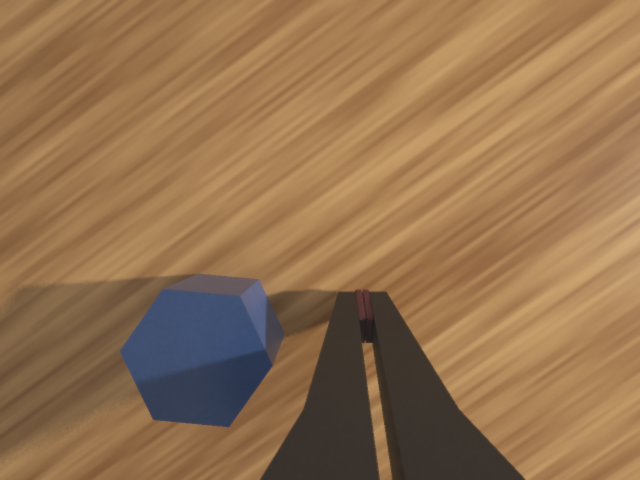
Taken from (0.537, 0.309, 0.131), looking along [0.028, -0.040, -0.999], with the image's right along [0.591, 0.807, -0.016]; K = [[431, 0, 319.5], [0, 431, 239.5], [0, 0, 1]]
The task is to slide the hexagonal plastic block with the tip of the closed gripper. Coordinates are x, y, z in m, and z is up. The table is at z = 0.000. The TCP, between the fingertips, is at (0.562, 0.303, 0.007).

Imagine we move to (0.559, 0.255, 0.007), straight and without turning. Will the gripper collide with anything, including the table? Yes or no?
Yes

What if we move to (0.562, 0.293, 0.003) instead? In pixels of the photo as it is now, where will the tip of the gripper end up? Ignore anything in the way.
(333, 318)

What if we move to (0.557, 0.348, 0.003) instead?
(474, 197)

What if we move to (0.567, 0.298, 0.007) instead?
(357, 324)

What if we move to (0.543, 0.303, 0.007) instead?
(322, 248)
